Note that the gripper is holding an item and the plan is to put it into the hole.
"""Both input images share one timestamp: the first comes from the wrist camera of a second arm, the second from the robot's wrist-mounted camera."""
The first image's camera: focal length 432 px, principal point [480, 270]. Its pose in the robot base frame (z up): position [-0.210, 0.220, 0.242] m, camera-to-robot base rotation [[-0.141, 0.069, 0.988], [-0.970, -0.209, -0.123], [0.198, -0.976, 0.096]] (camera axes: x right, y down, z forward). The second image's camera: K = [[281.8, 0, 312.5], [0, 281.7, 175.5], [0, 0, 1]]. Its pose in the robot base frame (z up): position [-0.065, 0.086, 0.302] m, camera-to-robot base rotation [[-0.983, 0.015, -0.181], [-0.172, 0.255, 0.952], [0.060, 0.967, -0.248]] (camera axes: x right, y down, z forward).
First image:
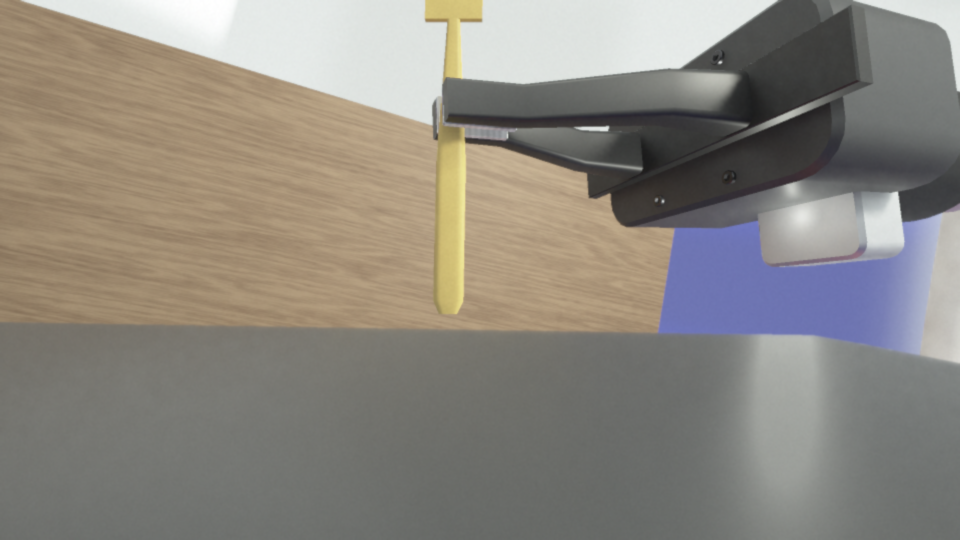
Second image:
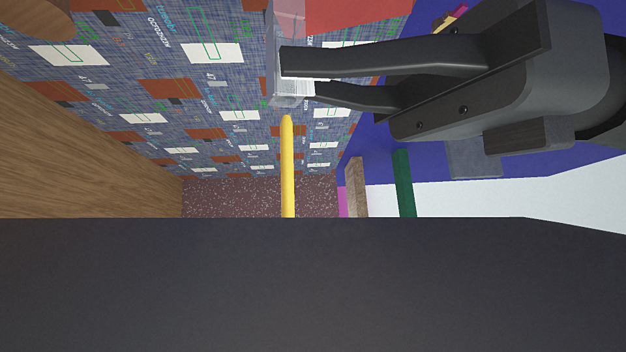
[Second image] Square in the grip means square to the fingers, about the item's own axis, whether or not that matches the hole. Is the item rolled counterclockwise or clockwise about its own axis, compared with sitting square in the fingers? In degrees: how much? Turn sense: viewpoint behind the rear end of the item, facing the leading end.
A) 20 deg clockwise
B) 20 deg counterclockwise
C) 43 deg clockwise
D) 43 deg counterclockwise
A
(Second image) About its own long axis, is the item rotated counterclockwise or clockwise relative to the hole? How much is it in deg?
0 deg
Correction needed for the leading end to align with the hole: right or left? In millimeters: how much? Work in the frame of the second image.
Right, 0.1 mm
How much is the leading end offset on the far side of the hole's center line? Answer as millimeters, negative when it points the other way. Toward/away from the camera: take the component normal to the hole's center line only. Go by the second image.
0.3
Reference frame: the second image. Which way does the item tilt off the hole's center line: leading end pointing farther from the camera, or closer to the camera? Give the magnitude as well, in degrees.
0 deg
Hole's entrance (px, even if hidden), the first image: [448, 338]
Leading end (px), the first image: [447, 313]
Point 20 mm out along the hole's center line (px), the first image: [449, 272]
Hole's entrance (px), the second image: [285, 101]
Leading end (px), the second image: [285, 116]
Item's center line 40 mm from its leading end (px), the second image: [287, 199]
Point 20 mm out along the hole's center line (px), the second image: [286, 142]
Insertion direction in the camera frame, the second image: [-0.03, -1.00, 0.07]
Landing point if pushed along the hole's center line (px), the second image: [285, 101]
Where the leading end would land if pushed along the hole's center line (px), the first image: [447, 338]
